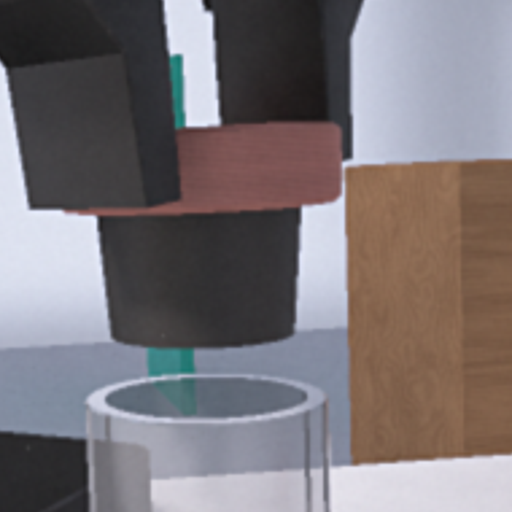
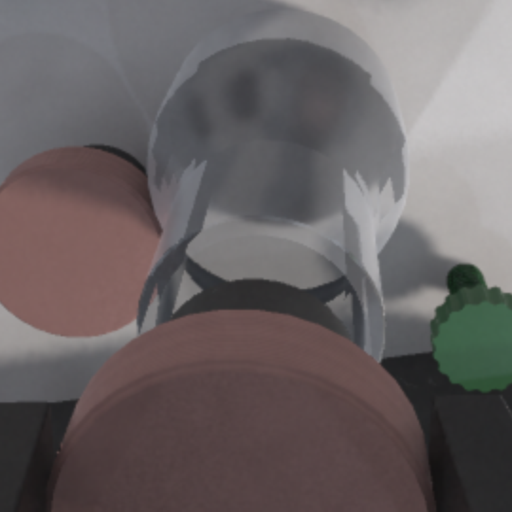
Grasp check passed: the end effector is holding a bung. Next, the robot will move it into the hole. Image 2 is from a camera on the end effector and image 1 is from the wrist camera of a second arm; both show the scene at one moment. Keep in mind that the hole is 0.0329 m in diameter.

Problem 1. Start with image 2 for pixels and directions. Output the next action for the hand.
It's lined up and straight, so push it straight in.
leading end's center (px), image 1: (201, 333)
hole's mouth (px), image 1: (204, 396)
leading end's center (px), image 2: (256, 369)
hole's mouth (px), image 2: (260, 330)
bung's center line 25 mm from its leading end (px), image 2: (243, 489)
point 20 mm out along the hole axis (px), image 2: (251, 410)
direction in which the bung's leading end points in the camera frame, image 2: [0.06, -0.27, 0.96]
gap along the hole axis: 10.3 mm
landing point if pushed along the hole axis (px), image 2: (260, 331)
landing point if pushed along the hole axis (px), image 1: (203, 396)
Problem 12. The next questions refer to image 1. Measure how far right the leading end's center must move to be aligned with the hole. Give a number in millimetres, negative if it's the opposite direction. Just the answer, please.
0.1
